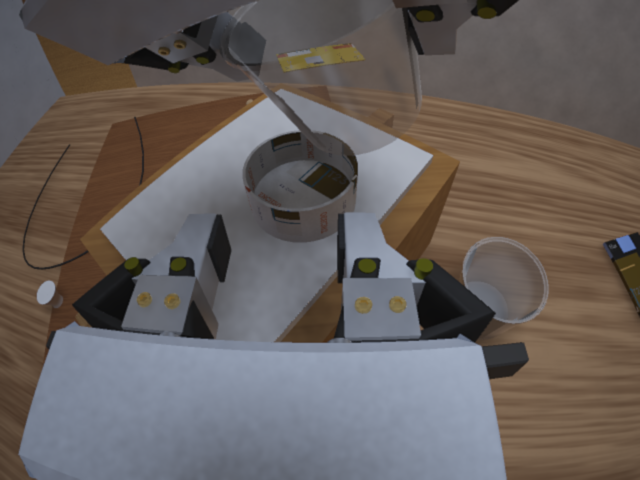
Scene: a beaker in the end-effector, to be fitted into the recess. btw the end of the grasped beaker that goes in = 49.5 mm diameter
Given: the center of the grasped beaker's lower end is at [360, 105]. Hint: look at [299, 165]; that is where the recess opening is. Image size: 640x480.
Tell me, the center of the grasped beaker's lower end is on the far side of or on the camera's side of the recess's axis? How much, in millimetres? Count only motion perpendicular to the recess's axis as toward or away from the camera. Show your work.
Lower end at [360, 105], recess at [299, 165]
Gap along the axis ≈ 34.7 mm
Pushed straight in, it lands at [357, 167]
Its miss has a component of 2.6 px towards the camera
Scale that way ≈ 1.48 px/mm
Offset = 2.6 / 1.48 = 1.8 mm
=> camera's side, 1.8 mm
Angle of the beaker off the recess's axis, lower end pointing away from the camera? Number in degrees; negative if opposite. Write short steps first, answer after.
If it were straight, the beaker would be seen about 56° from end-on
It's seen about 48° from end-on
Its upper end leans 56 - 48 = 8° towards the camera, so its lower end points away from the camera
=> 8
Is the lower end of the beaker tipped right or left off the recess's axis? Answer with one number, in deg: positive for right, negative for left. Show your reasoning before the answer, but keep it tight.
Lower end at [360, 105]
30 mm back along its center line: [333, 49]
If it were straight, that would be at [363, 38]
The difference has a component of 30.9 px left
At about 2.91 px/mm, that's 30.9 / 2.91 = 10.6 mm
Its upper end leans asin(10.6 / 30) = 21° that way, so its lower end points right
=> 21
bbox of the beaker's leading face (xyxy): [304, 66, 421, 155]
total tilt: 23°
